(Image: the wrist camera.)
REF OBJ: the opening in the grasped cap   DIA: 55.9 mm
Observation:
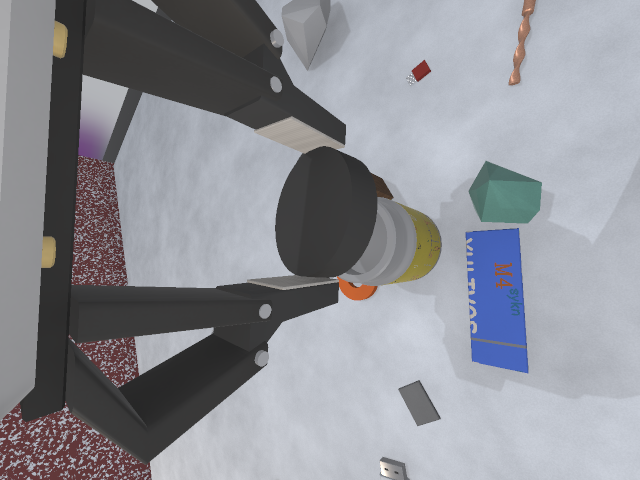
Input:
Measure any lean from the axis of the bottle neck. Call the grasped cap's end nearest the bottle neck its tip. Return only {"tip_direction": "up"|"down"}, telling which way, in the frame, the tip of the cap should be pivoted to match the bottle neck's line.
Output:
{"tip_direction": "up"}
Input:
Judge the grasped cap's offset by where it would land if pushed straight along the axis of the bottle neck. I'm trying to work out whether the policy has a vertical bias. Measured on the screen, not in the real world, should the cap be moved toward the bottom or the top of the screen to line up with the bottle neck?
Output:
Bottom
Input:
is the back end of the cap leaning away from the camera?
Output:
yes
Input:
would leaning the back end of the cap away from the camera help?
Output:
no
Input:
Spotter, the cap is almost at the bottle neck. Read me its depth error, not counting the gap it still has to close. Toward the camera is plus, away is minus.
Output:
+9.3 mm
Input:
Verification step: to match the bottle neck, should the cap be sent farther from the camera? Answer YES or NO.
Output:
YES
